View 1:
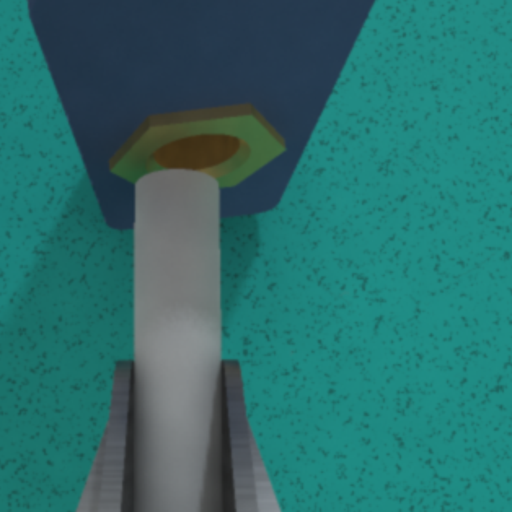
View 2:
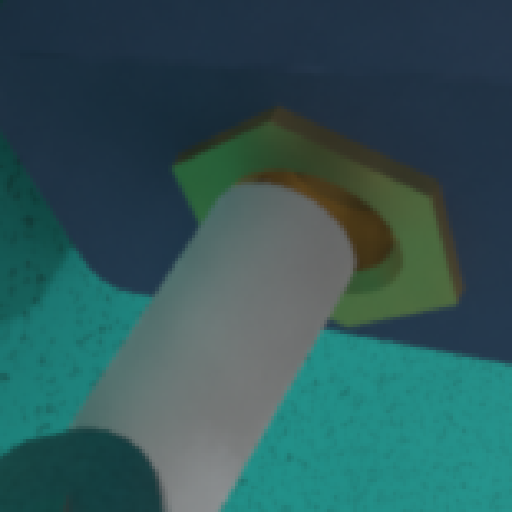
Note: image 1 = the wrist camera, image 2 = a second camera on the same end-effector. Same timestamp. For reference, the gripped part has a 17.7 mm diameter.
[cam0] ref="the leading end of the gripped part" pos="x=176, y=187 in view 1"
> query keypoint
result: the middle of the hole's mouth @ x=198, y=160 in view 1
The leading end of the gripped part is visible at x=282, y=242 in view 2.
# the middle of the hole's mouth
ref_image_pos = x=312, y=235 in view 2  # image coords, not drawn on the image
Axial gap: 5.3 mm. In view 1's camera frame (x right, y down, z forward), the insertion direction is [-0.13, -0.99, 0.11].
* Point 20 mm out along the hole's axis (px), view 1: x=210, y=251
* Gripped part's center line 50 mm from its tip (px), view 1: x=177, y=425
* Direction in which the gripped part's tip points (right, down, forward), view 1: [0.00, -0.99, 0.12]
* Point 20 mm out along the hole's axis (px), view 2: x=242, y=371
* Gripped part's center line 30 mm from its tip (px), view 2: x=159, y=443
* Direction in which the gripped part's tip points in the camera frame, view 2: [0.49, -0.78, 0.40]
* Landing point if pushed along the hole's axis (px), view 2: x=300, y=206
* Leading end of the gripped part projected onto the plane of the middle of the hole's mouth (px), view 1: x=173, y=163

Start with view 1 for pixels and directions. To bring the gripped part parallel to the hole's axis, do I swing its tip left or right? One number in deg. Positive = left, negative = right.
+7

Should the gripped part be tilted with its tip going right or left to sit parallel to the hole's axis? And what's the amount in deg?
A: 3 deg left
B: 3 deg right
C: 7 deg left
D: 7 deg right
C

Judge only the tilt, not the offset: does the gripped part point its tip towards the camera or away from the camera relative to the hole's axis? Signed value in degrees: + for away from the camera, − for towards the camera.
+1

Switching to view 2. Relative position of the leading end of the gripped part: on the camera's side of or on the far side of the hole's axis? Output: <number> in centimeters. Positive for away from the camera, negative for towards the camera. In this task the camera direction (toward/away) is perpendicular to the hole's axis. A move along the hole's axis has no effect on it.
-0.44

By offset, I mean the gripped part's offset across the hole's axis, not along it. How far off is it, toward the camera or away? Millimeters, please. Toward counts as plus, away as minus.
+4.4 mm
